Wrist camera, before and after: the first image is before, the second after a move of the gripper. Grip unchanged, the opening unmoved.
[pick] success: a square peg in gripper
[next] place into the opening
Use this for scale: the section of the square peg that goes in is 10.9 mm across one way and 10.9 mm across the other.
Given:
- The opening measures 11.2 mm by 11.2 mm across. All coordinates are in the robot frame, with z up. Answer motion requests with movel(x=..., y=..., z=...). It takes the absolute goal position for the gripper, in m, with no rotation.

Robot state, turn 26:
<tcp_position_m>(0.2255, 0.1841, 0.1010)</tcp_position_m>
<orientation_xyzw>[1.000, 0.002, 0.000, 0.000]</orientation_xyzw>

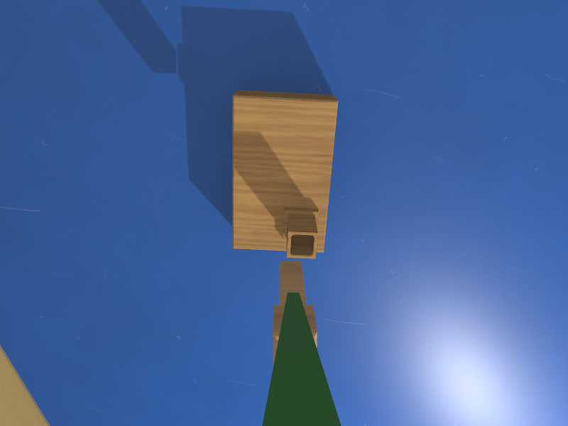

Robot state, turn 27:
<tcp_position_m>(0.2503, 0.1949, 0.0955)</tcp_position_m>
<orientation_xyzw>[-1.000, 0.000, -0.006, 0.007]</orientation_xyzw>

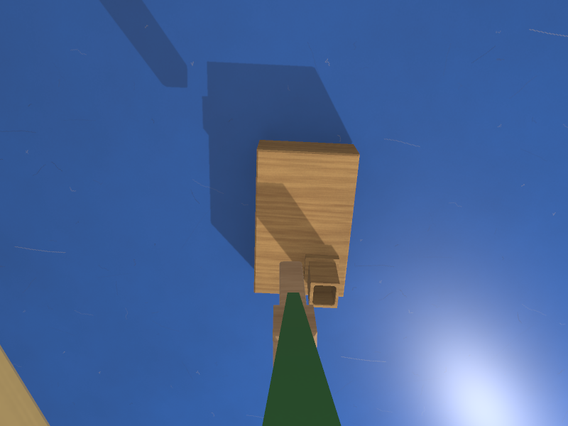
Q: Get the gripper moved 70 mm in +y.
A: movel(x=0.2503, y=0.2649, z=0.0955)

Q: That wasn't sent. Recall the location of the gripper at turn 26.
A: (0.2255, 0.1841, 0.1010)
